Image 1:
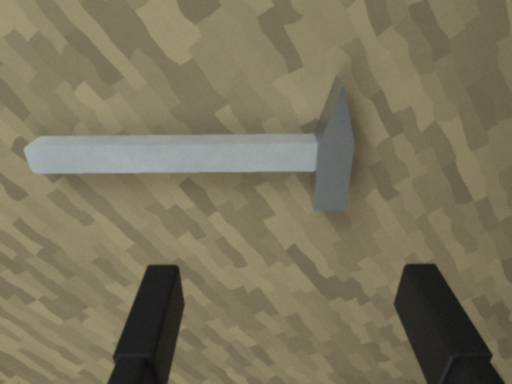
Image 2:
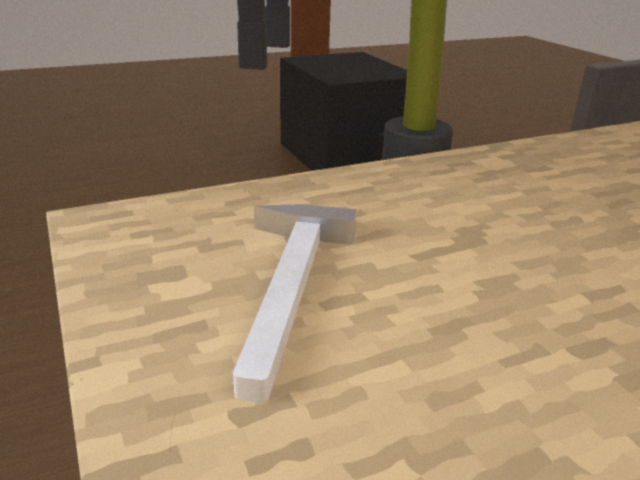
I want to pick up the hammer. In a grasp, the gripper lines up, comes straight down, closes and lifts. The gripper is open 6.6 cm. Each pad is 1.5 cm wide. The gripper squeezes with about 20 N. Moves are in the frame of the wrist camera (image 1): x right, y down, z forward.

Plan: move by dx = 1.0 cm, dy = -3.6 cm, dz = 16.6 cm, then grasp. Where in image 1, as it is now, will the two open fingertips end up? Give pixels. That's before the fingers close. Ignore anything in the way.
(239, 183) and (325, 182)

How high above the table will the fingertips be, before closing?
0.8 cm

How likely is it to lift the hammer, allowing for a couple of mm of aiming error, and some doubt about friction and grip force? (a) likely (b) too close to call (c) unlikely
c
